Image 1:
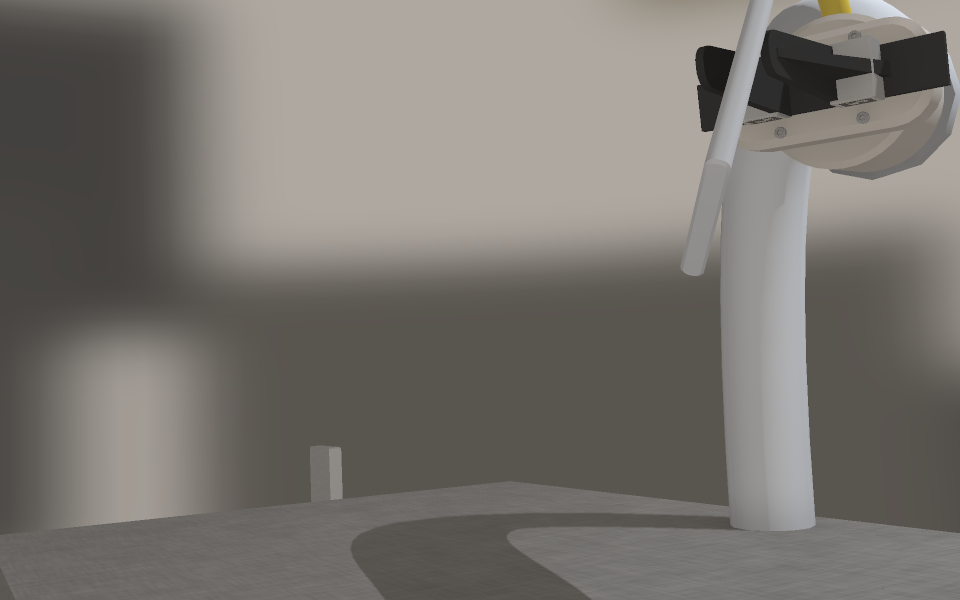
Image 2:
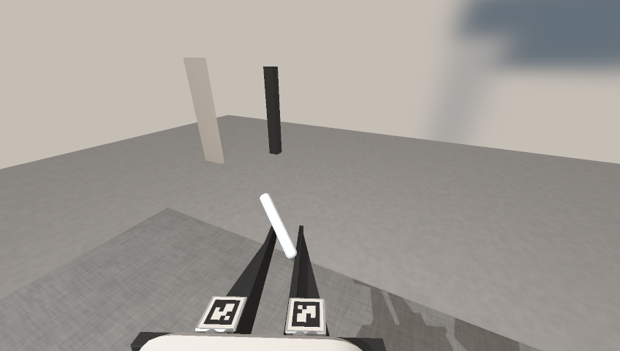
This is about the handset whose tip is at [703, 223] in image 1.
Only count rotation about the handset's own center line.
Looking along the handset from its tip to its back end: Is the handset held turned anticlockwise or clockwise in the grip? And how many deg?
Clockwise, 29°
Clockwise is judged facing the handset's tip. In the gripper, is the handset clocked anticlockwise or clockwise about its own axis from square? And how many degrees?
Clockwise, 29°
